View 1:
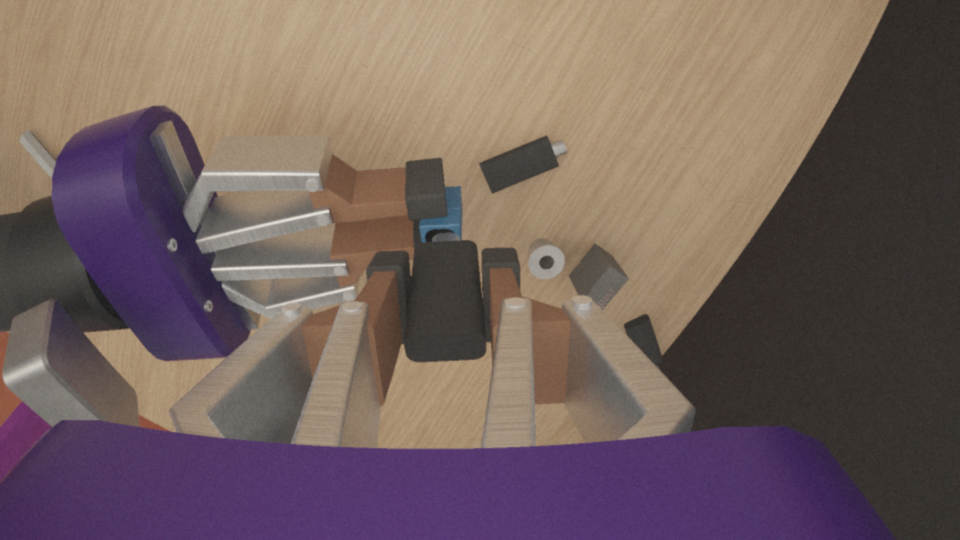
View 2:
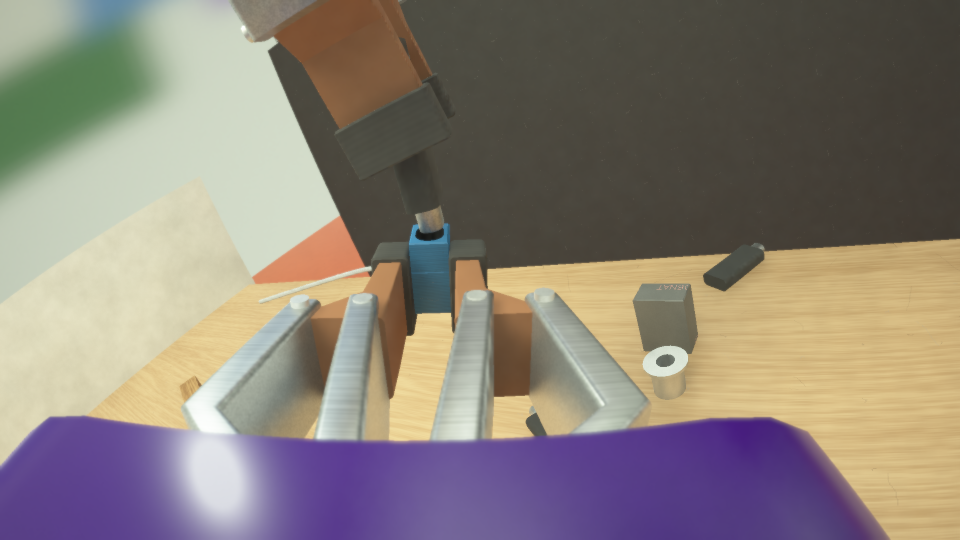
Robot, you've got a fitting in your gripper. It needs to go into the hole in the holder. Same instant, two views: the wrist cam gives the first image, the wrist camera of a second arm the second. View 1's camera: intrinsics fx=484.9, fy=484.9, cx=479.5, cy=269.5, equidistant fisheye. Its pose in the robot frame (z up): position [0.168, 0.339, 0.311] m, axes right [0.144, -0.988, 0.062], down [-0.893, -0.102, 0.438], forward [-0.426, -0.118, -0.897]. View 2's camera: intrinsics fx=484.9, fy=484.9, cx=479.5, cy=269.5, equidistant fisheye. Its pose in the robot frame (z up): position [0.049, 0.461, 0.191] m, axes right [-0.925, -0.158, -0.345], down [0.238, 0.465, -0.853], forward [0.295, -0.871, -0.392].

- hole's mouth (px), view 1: [440, 237]
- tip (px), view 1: [446, 241]
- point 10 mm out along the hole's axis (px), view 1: [439, 256]
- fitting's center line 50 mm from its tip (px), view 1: [445, 333]
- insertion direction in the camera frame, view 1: [-0.01, -0.71, 0.70]
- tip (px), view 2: [432, 226]
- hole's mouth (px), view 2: [429, 232]
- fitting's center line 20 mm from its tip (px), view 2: [415, 163]
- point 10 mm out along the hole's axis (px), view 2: [427, 201]
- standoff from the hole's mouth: 1 mm
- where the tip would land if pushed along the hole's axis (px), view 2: [432, 230]
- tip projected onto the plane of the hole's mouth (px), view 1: [446, 239]

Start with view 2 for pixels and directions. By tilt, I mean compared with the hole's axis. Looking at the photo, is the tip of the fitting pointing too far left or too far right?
It's pointing too far right.

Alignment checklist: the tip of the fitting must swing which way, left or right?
left

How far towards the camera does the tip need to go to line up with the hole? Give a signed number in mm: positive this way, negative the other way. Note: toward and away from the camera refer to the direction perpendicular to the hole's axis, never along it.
2

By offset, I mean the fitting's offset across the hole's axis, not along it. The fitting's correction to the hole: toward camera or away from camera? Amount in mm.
Toward camera, 2 mm.

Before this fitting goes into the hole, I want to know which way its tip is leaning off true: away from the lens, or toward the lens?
Toward the lens

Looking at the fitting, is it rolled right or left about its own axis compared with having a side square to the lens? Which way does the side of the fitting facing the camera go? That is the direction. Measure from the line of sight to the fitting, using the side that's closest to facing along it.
left

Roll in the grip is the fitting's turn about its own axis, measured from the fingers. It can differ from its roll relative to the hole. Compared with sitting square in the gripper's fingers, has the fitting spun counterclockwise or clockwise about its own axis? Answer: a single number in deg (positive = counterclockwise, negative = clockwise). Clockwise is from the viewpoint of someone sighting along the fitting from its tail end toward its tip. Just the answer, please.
0

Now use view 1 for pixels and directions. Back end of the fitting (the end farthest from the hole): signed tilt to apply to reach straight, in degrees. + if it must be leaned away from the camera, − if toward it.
12°
